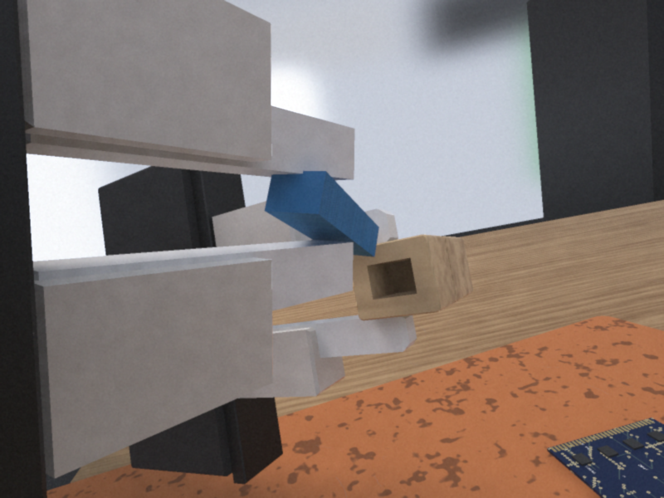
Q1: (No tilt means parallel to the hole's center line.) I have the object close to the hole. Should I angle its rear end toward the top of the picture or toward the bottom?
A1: Bottom

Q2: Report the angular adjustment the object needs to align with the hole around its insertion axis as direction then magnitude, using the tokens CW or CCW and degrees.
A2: CCW 15

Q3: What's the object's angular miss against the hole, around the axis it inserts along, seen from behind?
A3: 15 degrees clockwise

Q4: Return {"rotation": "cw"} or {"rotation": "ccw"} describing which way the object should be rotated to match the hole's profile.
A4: {"rotation": "ccw"}

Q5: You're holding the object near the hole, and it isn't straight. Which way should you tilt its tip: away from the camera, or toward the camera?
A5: toward

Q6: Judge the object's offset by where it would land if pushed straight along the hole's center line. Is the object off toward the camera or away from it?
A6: away

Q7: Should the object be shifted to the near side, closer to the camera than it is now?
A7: Yes

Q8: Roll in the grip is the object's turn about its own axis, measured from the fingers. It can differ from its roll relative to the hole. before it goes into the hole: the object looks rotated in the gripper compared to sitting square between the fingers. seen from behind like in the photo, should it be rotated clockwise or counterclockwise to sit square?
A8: counterclockwise

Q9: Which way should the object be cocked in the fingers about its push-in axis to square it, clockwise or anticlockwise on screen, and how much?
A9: anticlockwise, 3°

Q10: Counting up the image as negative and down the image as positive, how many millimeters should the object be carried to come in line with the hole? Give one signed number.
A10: +12 mm

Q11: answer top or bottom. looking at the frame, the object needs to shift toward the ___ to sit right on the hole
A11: bottom
